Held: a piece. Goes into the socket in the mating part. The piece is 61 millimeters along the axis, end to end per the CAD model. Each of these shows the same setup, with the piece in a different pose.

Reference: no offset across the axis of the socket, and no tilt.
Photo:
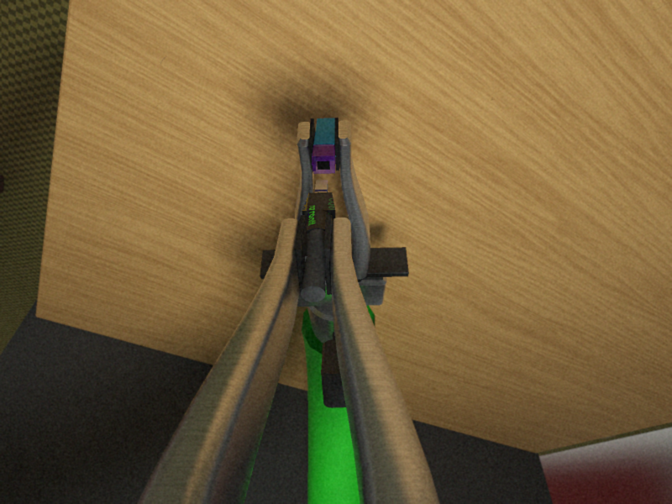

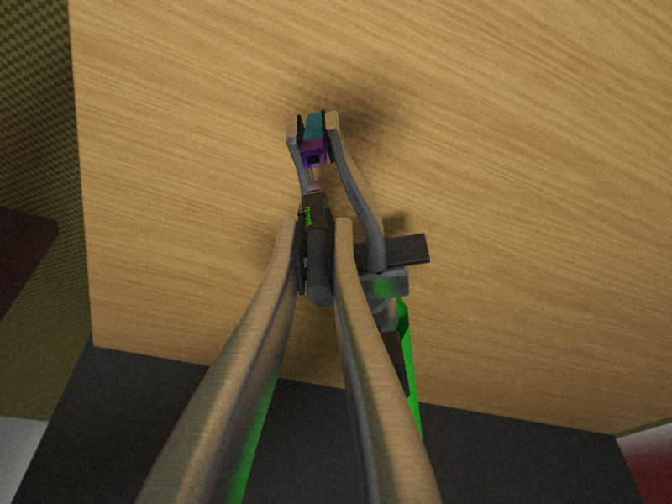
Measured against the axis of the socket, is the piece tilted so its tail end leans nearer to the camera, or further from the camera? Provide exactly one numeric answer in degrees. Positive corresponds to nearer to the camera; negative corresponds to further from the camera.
1
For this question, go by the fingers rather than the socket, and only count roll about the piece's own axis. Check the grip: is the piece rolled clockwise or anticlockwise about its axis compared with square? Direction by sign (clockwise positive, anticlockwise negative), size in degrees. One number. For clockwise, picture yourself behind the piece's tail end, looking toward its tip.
-9

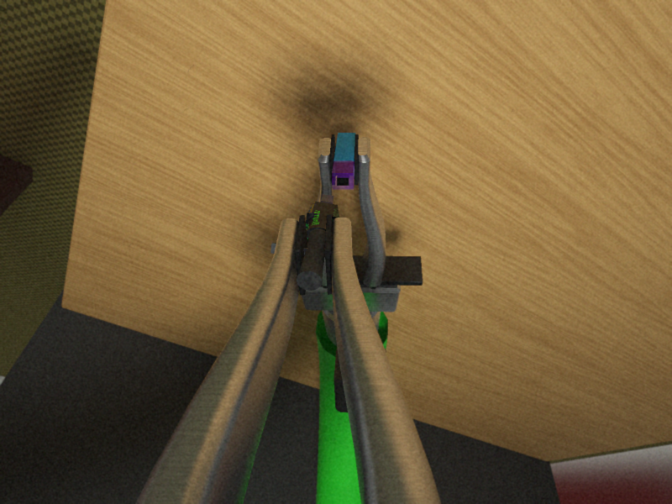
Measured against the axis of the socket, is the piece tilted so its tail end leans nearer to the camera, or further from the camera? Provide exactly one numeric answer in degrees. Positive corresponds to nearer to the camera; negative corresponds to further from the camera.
10
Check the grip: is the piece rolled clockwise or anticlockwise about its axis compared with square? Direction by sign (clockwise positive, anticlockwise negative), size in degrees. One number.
10

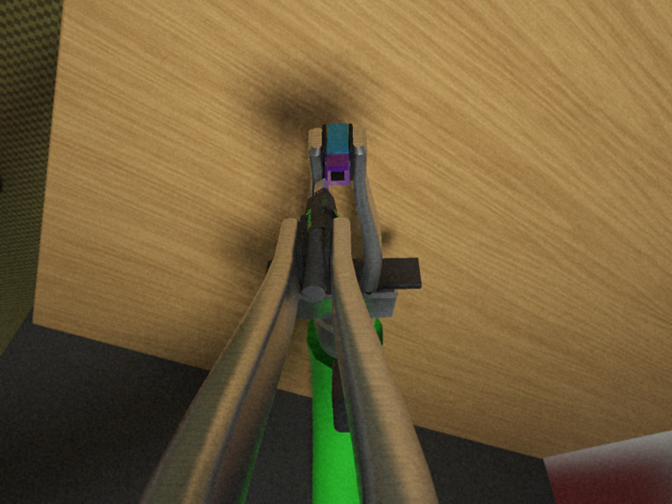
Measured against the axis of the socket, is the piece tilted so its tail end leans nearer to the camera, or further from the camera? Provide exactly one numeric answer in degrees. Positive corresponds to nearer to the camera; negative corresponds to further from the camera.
0
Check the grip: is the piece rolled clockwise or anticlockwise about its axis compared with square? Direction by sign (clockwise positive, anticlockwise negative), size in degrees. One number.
-32

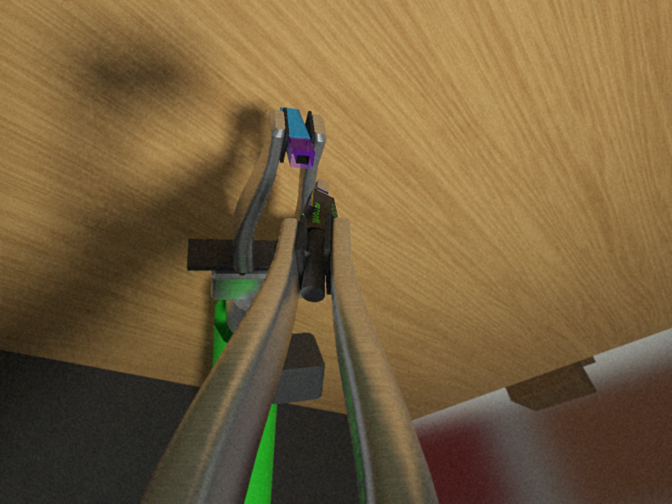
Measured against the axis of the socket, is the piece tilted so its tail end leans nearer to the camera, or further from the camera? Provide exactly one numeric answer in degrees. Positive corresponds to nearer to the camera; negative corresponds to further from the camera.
6
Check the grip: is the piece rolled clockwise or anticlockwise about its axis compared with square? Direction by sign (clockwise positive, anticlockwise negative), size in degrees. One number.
30

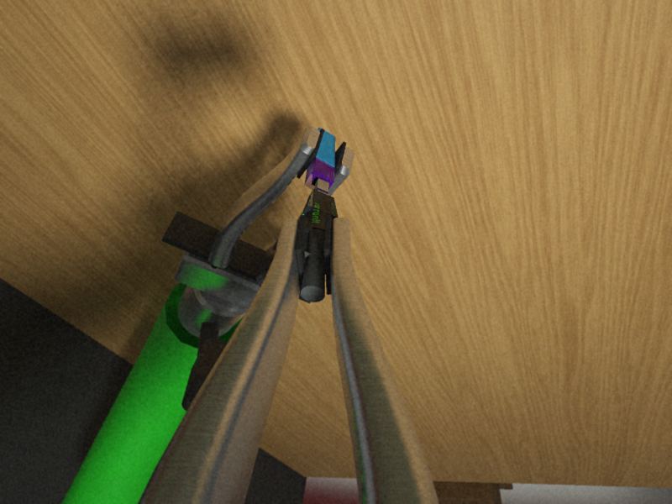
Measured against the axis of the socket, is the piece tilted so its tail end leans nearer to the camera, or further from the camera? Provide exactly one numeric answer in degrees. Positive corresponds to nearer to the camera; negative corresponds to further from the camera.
0
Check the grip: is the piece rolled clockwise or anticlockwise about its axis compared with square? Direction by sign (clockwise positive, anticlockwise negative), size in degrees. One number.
28

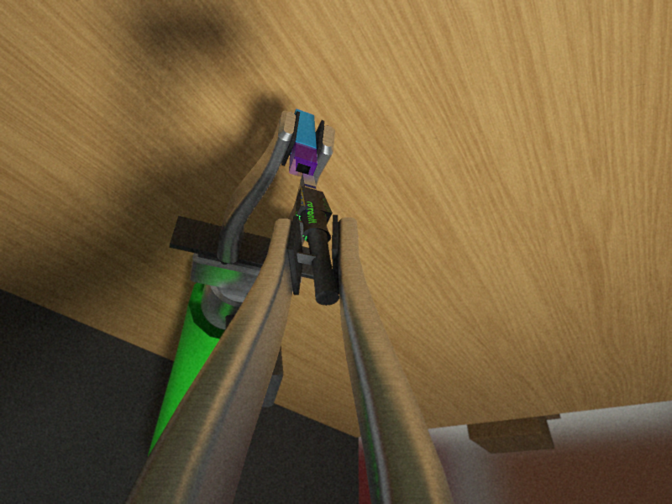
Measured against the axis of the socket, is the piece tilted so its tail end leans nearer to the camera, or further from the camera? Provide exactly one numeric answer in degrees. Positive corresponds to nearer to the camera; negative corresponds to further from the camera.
0
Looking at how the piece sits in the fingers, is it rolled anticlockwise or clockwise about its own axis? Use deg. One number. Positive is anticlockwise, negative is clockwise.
-24

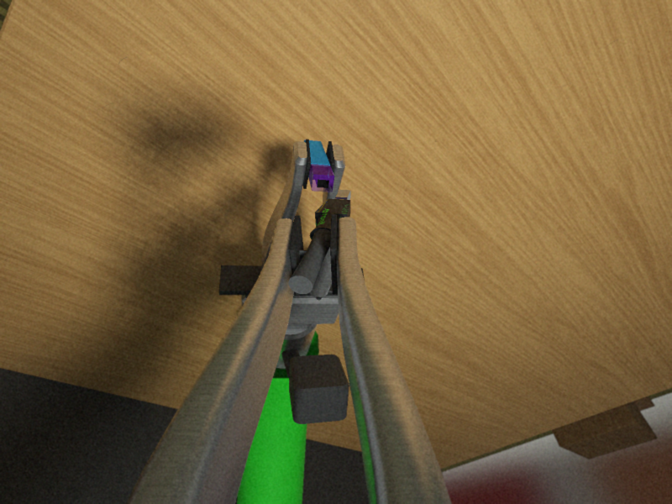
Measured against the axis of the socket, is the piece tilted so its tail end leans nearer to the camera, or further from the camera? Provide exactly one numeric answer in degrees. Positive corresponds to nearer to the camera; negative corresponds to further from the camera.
10
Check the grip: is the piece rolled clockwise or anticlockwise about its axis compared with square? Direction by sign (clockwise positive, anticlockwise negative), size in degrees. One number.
0
